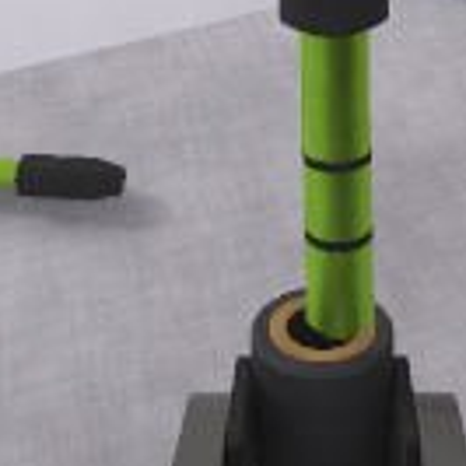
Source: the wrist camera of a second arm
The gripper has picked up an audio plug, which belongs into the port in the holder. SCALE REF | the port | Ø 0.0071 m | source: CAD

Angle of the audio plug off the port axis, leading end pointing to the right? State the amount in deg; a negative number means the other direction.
1.3
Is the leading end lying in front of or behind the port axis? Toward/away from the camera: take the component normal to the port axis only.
In front
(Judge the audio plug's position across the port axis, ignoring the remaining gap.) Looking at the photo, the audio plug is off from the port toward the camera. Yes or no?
Yes
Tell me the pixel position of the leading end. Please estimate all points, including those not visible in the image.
(340, 324)
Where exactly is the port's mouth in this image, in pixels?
(322, 326)
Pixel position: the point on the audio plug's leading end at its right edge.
(364, 324)
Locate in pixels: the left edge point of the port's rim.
(286, 326)
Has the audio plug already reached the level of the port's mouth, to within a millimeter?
No
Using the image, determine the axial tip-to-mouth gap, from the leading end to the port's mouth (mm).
3 mm
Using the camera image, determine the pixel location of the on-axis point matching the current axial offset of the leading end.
(322, 297)
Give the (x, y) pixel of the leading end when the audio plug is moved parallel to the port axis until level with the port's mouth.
(340, 355)
